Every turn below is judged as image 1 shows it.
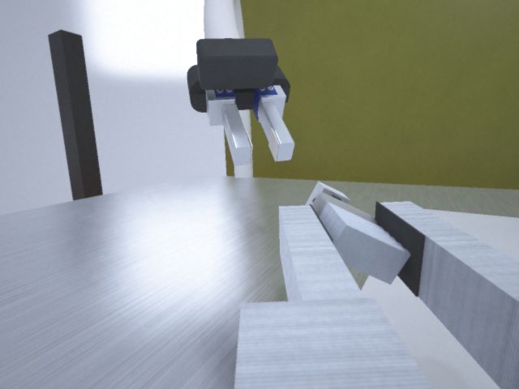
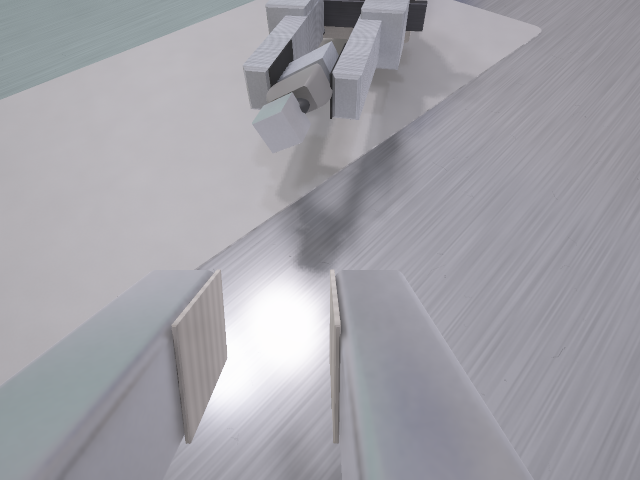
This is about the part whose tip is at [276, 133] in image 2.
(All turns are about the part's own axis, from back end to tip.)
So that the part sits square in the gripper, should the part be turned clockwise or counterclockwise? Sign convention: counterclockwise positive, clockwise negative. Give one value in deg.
28.0
